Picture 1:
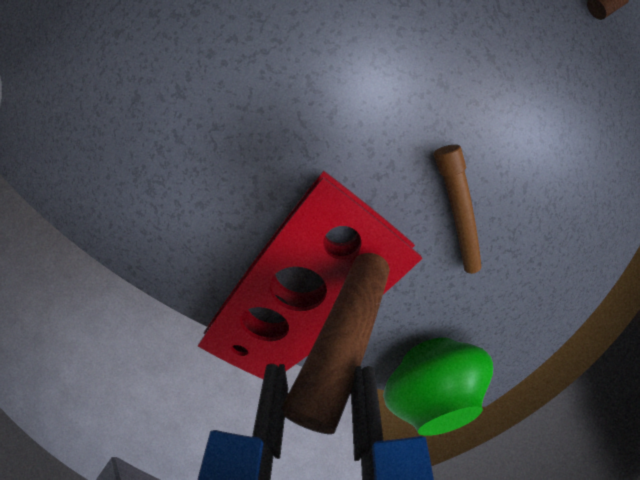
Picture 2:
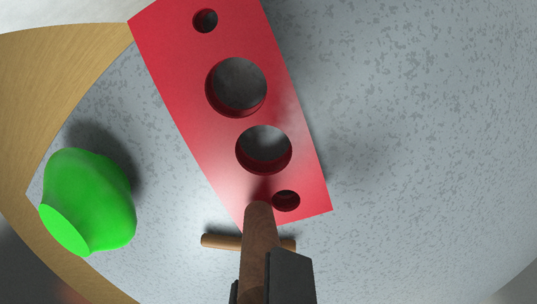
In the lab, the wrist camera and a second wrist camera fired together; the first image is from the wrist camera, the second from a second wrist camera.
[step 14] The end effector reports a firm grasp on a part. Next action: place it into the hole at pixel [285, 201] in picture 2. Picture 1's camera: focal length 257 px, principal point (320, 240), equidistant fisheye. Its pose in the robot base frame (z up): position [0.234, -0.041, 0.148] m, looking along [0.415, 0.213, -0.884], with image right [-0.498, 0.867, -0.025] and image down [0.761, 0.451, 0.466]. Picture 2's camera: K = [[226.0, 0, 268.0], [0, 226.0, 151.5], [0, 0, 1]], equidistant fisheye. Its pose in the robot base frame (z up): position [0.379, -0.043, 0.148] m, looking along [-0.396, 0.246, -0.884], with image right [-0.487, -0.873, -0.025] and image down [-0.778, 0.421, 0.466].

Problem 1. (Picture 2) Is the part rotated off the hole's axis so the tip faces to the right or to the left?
left
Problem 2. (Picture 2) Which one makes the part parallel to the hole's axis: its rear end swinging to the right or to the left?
left
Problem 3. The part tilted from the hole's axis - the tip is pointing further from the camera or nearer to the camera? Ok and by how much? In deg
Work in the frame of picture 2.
21° further
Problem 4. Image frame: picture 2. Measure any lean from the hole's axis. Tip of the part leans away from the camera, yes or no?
Yes
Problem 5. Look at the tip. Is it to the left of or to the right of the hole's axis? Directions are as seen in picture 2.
left
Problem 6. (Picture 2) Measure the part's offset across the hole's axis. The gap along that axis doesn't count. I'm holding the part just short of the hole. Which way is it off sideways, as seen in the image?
Left.
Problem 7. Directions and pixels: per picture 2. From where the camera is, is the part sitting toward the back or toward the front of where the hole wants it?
back
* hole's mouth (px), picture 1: (342, 243)
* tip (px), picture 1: (371, 268)
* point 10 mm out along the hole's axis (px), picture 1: (343, 252)
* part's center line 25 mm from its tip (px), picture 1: (359, 300)
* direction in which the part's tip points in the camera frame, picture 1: [0.37, -0.52, 0.77]
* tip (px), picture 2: (258, 214)
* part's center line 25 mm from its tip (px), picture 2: (259, 230)
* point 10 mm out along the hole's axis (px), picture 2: (286, 211)
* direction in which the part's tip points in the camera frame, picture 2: [-0.07, -0.12, 0.99]
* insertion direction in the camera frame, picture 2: [0.02, -0.47, 0.88]
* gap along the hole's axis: 5.4 mm
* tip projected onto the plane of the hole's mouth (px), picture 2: (259, 208)
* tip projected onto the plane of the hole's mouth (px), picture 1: (369, 262)
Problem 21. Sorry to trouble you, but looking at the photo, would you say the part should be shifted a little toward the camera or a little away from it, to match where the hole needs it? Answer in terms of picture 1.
toward
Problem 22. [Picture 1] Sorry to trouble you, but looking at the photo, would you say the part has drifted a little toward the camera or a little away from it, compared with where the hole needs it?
away
